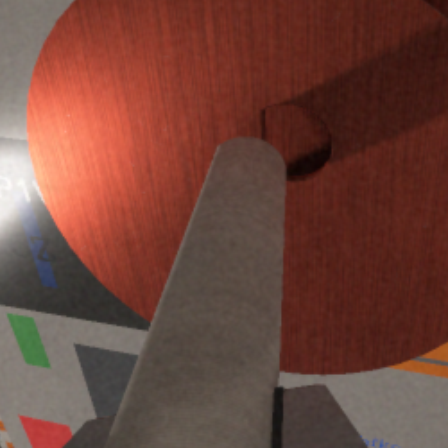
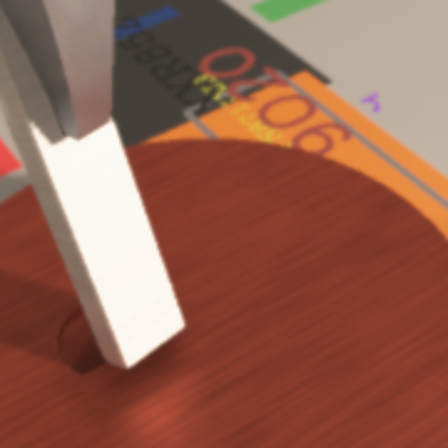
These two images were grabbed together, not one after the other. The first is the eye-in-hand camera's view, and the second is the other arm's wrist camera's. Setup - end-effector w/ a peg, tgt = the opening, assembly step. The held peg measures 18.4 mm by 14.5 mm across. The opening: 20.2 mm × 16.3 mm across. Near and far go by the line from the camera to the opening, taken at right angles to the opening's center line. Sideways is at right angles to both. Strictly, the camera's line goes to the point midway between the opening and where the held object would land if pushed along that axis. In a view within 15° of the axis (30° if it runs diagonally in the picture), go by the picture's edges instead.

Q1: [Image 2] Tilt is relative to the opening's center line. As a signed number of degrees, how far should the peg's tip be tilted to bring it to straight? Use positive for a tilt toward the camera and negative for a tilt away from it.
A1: -11°
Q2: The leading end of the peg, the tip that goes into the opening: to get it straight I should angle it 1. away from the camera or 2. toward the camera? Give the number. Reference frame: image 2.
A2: 1
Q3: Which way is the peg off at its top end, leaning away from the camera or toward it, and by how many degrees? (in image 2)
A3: Away from the camera, 11°
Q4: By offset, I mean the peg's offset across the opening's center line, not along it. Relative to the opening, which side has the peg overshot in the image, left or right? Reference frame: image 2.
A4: Right
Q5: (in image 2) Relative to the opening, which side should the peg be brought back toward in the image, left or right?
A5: Left
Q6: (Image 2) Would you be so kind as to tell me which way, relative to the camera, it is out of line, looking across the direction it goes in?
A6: Toward the camera
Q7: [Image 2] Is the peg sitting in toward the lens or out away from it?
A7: in
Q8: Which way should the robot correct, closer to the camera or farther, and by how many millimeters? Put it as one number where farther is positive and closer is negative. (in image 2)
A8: +6.1 mm
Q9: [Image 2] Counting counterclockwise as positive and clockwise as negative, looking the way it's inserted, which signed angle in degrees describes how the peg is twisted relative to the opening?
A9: 7°
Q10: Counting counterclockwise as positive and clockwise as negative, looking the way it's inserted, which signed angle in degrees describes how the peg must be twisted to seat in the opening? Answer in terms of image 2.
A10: -7°
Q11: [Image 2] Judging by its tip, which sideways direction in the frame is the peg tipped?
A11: Right
